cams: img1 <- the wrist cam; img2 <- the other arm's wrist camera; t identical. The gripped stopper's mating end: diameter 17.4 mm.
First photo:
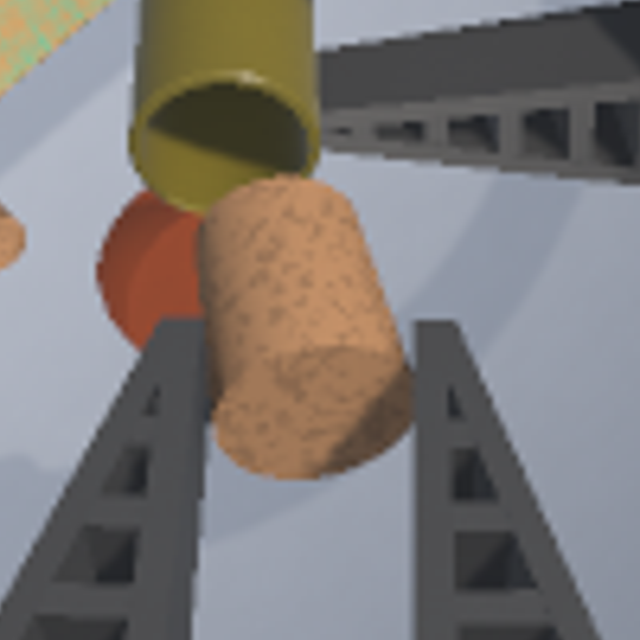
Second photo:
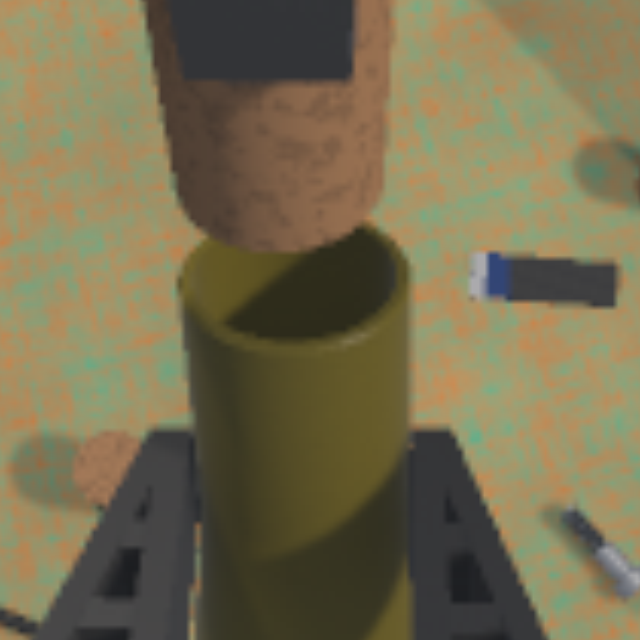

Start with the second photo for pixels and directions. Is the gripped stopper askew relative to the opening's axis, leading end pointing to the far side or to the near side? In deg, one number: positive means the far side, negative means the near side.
7.4

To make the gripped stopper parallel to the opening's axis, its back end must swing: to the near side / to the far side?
far side

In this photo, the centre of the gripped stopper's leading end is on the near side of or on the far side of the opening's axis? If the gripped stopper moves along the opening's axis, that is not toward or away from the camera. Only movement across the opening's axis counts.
near side

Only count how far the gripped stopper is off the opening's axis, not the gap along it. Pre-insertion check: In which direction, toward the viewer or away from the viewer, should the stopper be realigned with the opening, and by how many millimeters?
Away from the viewer, 5 mm

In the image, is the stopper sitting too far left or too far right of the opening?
Left

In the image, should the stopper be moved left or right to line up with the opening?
Right
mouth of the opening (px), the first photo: (224, 149)
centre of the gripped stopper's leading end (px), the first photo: (277, 239)
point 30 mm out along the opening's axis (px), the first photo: (223, 368)
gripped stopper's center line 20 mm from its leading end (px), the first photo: (311, 392)
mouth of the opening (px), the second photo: (294, 274)
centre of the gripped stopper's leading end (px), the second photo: (279, 178)
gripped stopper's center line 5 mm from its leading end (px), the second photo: (276, 129)
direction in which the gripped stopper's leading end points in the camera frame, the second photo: [0.00, 0.78, 0.62]
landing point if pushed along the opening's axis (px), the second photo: (285, 312)
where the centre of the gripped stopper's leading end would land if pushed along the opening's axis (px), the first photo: (274, 149)
